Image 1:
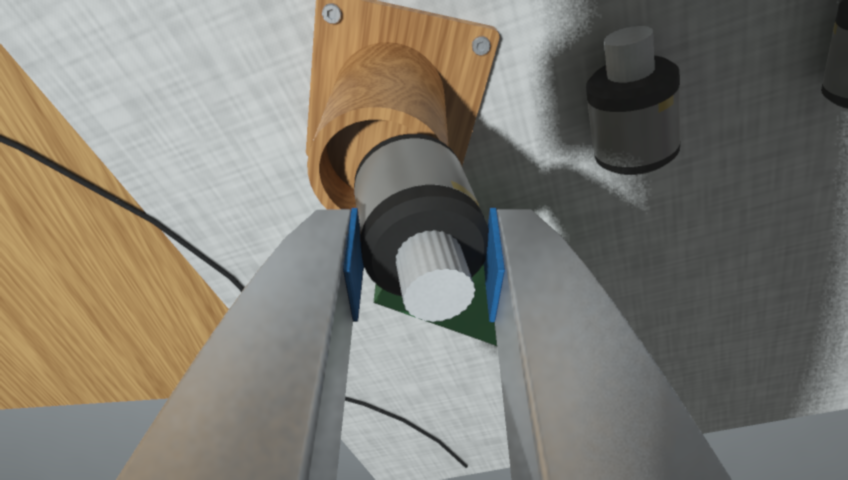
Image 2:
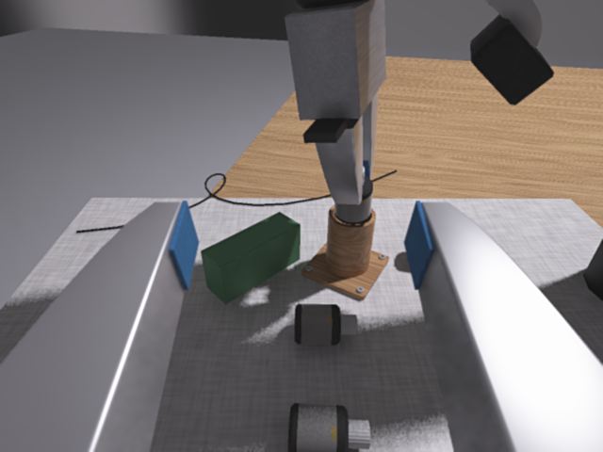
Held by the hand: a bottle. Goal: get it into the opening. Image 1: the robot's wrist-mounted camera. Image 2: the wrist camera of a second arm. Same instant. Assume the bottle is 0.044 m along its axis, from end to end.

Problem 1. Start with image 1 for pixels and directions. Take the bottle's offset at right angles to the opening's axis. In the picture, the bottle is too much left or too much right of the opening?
Too much right
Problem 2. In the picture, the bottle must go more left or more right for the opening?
More left
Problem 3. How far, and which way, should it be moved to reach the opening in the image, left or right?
8 mm left
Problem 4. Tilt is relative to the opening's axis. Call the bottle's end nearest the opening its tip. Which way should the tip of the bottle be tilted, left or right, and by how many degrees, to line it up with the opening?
Right, 9 degrees
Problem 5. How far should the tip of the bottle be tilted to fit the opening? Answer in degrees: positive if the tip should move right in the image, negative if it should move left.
+9°
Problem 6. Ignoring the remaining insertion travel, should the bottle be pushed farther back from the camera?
Yes.
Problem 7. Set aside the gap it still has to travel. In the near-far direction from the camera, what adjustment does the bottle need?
Move it farther from the camera.
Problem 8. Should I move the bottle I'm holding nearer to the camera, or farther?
I should move it farther.
